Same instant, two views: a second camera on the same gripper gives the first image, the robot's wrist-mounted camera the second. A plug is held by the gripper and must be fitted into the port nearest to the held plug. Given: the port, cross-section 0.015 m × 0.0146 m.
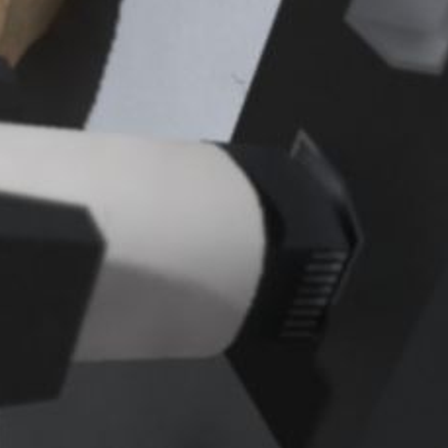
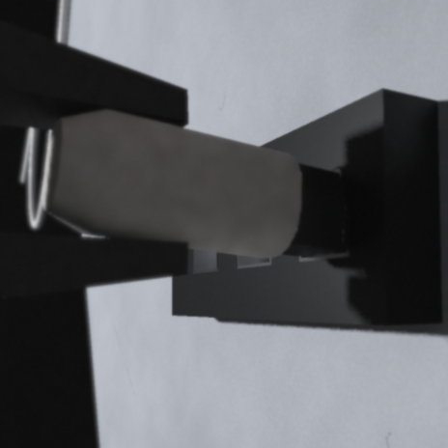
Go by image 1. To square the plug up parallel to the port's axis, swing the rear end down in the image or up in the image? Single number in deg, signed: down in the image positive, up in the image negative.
-3
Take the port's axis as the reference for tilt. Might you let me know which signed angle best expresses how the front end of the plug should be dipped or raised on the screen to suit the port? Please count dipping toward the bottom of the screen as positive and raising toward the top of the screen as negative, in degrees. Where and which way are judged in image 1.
+3°
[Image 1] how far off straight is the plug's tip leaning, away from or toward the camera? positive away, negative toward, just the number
+4°
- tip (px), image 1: (294, 252)
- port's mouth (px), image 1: (305, 244)
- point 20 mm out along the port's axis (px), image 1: (113, 226)
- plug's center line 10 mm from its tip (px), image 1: (206, 249)
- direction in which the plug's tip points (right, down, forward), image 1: [0.81, -0.04, 0.58]
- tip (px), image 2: (321, 215)
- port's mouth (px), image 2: (322, 216)
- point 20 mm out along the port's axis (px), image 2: (224, 208)
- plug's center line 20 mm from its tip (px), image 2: (223, 197)
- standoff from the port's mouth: 1 mm
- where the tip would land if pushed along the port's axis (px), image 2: (325, 216)
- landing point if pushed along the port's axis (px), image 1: (301, 252)
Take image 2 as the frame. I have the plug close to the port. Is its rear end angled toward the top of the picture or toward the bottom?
Top
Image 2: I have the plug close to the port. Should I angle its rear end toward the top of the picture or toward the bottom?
Bottom
